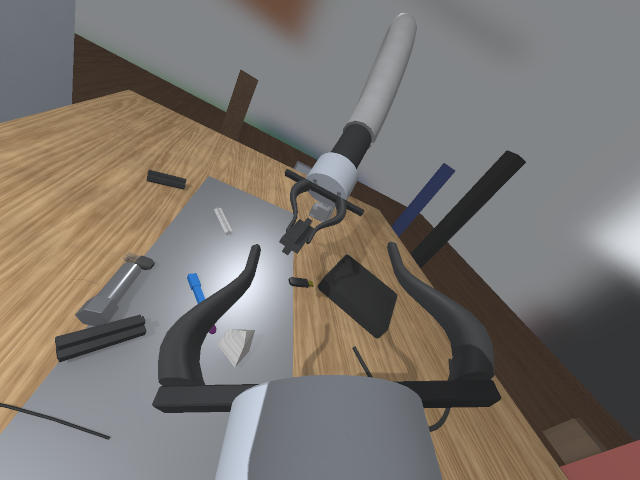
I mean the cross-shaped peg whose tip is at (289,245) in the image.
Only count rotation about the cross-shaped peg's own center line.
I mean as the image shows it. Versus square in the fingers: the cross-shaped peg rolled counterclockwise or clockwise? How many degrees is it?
Clockwise, 5 degrees
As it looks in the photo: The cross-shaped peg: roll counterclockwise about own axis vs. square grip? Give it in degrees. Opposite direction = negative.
-5
